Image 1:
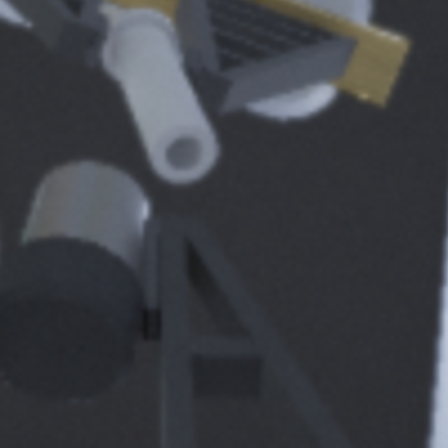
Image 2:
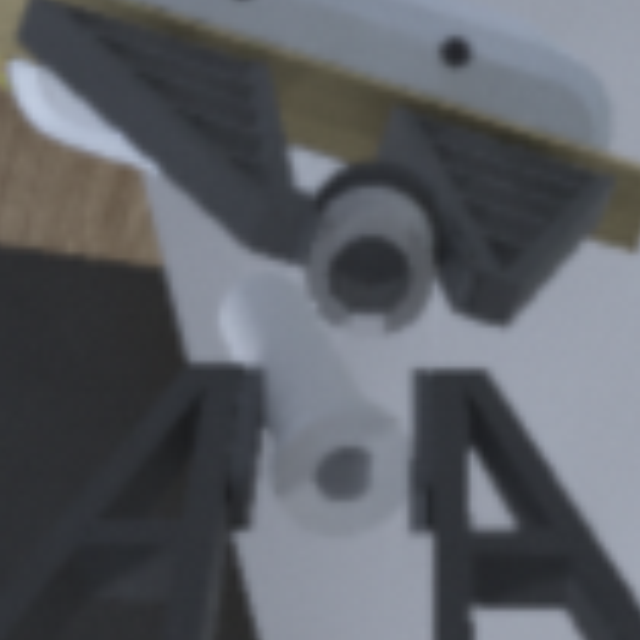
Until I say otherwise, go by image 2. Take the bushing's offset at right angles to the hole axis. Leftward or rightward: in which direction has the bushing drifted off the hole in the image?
Leftward

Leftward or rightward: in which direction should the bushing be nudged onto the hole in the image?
Rightward

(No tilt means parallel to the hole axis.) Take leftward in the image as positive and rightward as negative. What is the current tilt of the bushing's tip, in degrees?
16°

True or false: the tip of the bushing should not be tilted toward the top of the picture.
True

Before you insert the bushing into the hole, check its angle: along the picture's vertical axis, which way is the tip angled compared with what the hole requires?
Up

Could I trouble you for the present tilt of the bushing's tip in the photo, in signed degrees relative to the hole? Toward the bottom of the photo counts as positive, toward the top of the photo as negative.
-9°
